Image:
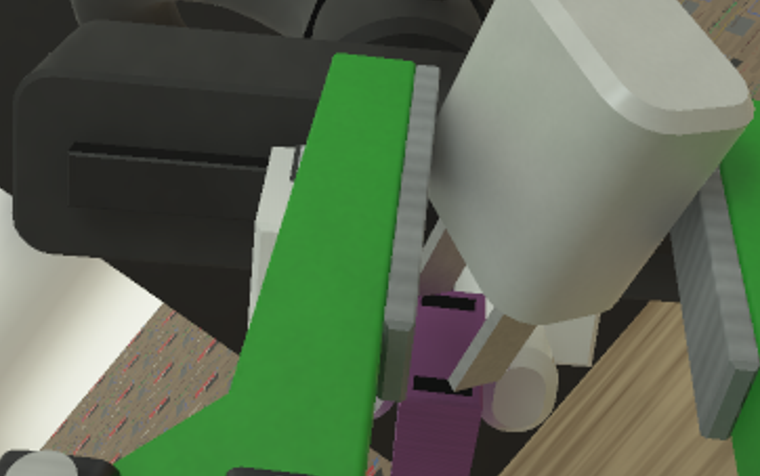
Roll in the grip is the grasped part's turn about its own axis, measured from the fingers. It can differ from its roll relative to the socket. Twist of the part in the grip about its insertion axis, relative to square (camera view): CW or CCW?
CCW
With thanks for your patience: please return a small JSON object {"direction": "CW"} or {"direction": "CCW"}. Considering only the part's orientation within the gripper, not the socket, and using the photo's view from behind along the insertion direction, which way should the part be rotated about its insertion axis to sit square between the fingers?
{"direction": "CW"}
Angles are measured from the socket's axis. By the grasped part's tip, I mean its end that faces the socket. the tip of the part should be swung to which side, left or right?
right
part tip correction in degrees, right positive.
15
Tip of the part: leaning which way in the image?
Left
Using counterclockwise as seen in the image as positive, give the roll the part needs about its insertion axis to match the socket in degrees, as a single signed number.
-31
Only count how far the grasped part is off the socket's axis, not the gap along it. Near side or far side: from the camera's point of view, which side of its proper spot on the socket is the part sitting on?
Near side
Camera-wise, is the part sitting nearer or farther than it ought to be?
nearer
